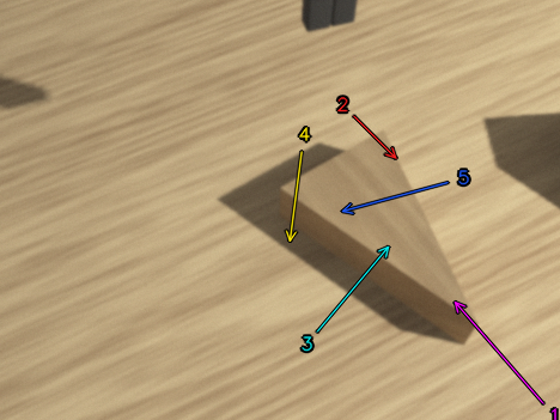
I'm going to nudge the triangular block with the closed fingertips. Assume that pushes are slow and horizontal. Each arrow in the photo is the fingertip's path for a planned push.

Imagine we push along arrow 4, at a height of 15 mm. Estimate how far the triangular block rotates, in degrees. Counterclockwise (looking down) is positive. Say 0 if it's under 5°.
33

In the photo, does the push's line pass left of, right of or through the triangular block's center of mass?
Left of it

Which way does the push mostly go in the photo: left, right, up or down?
down

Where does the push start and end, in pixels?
From (301, 151) to (290, 240)
